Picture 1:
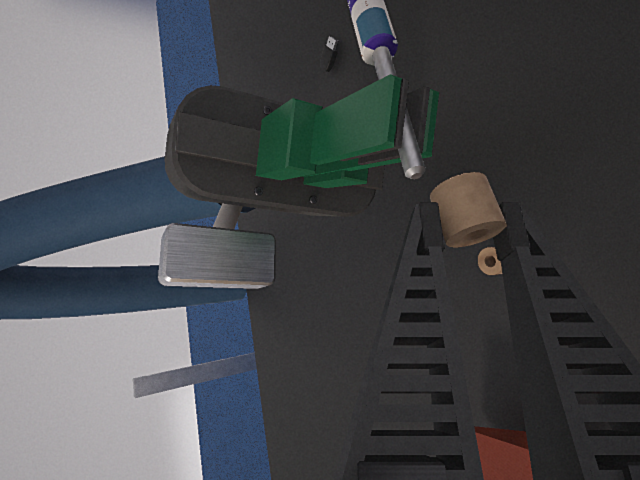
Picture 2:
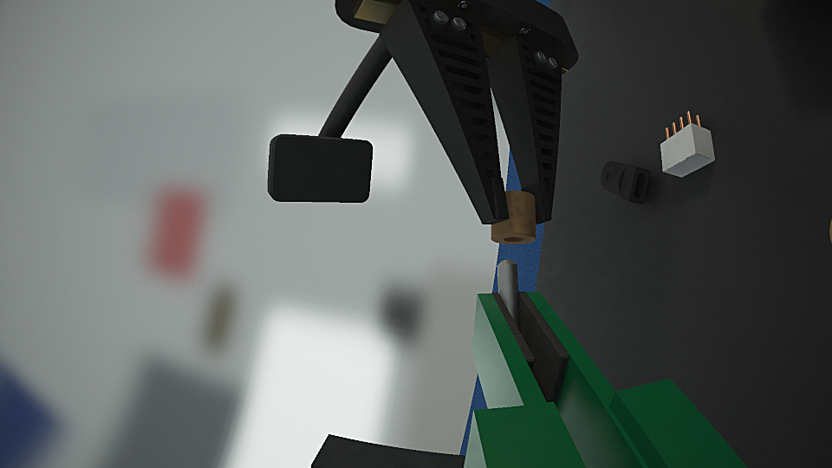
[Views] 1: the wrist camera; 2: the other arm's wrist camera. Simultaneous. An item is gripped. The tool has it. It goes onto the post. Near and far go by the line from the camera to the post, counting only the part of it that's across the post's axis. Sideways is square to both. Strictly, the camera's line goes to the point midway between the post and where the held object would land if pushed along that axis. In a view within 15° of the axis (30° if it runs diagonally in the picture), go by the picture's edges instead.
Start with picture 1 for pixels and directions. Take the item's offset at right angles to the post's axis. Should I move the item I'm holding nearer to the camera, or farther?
I should move it farther.
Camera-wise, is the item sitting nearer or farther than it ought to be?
nearer
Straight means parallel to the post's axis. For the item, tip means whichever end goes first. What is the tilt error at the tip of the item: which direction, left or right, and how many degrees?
Left, 2°
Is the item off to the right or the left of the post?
It's off to the right.
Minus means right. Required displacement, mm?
10.3 mm
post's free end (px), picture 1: (416, 176)
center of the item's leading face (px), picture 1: (457, 187)
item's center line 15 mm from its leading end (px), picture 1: (475, 233)
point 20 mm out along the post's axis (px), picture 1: (432, 231)
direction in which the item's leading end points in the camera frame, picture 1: [-0.19, -0.90, 0.39]
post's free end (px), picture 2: (506, 260)
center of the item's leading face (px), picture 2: (513, 239)
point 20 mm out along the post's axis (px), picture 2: (502, 202)
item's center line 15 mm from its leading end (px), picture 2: (512, 200)
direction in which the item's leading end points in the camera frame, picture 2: [-0.07, 0.97, -0.24]
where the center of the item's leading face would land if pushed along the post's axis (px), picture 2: (515, 264)
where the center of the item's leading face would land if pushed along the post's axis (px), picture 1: (448, 163)
